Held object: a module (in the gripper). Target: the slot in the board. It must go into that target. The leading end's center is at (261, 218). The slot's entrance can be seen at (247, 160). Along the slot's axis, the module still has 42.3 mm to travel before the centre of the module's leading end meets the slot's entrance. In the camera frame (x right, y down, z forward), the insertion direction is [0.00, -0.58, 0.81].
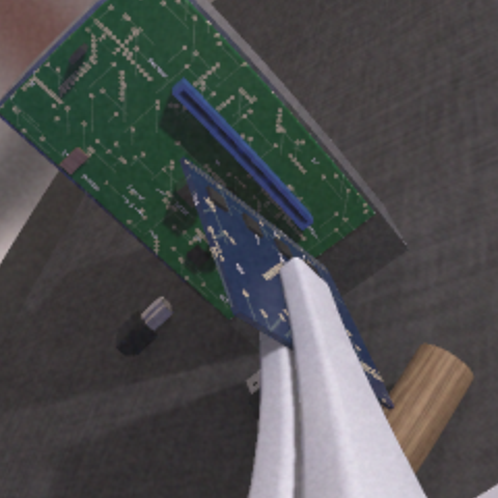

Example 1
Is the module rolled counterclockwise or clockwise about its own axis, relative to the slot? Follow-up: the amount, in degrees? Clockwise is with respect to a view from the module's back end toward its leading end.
counterclockwise, 3 degrees
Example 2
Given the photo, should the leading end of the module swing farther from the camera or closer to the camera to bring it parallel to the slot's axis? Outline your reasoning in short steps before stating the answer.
Leading end at (261, 218)
10 mm back along its center line: (271, 241)
If it were straight, that would be at (265, 236)
The difference has a component of 6.9 px farther from the camera
At about 3.13 px/mm, that's 6.9 / 3.13 = 2.2 mm
Its back end leans asin(2.2 / 10) = 13° that way, so its leading end points closer to the camera
Answer: farther
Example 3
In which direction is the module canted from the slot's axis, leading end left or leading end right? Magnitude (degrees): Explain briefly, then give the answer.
Leading end at (261, 218)
10 mm back along its center line: (271, 241)
If it were straight, that would be at (265, 236)
The difference has a component of 4.8 px right
At about 3.63 px/mm, that's 4.8 / 3.63 = 1.3 mm
Its back end leans asin(1.3 / 10) = 7° that way, so its leading end points left
Answer: left, 7 degrees
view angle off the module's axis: 42 degrees
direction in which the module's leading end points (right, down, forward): [-0.19, -0.71, 0.68]
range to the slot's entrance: 22.7 cm
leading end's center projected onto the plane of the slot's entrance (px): (247, 160)
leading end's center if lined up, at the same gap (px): (261, 218)
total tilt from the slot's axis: 15 degrees
